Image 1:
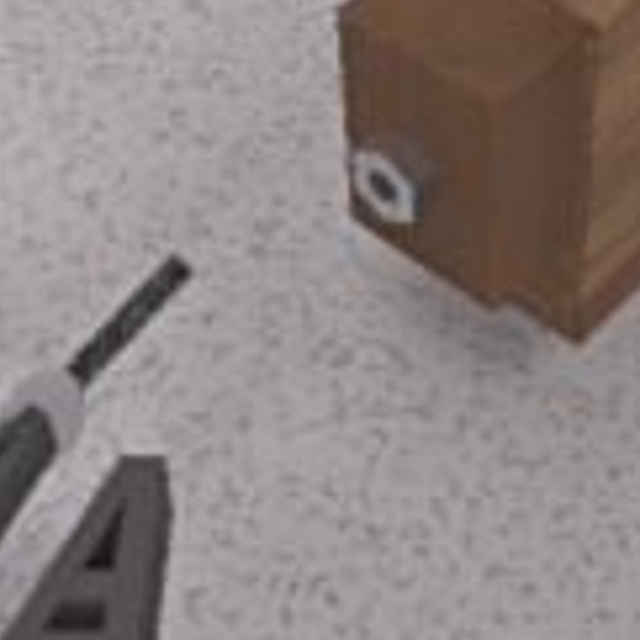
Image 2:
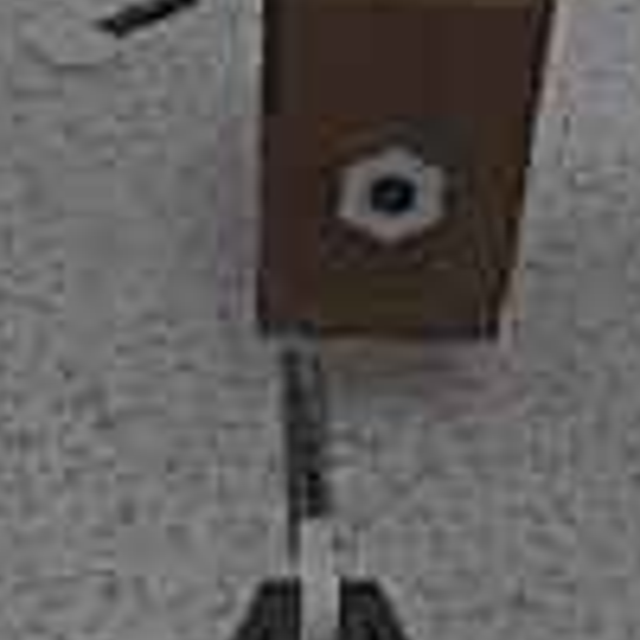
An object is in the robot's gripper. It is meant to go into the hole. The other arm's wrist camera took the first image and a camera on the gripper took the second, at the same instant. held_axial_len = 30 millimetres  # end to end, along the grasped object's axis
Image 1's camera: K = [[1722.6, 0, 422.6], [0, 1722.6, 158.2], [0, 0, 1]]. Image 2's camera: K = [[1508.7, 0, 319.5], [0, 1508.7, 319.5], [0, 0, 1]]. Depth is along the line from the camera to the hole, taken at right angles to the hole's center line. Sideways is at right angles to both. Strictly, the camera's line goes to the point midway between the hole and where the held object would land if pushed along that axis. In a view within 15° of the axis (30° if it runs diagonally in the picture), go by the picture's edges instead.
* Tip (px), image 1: (182, 264)
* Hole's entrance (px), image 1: (383, 187)
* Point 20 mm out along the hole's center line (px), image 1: (267, 281)
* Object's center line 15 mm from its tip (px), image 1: (95, 356)
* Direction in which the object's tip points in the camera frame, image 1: [0.60, -0.67, 0.43]
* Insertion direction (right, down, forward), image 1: [0.66, -0.54, 0.52]
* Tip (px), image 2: (301, 358)
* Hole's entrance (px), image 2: (391, 195)
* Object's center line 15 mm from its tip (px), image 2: (311, 505)
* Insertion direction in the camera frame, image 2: [0.00, -0.66, 0.75]
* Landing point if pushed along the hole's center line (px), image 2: (304, 184)
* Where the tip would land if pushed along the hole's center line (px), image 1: (331, 149)
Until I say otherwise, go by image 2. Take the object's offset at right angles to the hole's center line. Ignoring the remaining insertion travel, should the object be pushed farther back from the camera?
Yes.
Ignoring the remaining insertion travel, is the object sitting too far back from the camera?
No.
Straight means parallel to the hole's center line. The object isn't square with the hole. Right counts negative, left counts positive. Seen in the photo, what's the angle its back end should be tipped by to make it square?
3°
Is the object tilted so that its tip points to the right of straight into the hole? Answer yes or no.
no
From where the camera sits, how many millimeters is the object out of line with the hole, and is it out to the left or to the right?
8.7 mm, to the left
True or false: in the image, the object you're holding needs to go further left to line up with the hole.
False
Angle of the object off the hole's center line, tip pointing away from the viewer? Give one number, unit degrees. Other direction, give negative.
-9
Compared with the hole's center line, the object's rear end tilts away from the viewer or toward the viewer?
Away
